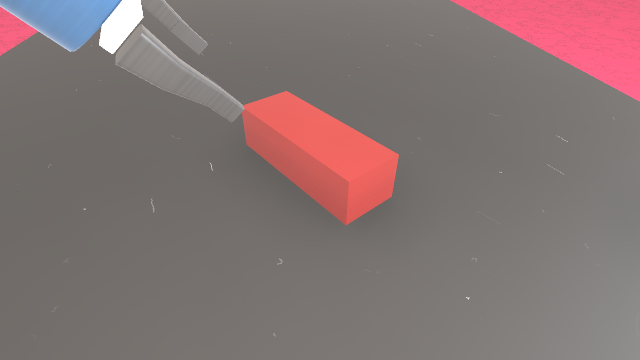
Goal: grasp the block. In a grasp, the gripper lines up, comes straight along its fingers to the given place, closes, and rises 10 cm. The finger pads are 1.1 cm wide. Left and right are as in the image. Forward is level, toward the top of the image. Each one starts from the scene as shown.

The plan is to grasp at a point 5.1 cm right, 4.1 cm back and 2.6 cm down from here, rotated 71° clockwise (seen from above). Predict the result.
It's held firmly, and lifts cleanly.

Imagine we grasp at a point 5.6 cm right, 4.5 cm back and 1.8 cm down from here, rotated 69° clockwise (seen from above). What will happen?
It's held firmly, and lifts cleanly.

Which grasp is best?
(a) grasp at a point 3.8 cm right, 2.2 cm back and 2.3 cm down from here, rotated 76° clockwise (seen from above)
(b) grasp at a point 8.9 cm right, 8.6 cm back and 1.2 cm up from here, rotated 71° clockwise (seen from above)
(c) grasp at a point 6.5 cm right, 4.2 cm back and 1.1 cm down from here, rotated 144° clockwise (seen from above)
(a)

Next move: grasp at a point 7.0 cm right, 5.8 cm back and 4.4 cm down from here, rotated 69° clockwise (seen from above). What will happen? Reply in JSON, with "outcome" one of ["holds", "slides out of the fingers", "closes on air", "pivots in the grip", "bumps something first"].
{"outcome": "bumps something first"}

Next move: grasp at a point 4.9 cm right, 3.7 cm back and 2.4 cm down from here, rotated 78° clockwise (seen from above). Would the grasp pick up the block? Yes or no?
Yes

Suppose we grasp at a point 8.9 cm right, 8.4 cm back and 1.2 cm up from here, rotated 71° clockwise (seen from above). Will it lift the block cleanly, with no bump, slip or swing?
No.
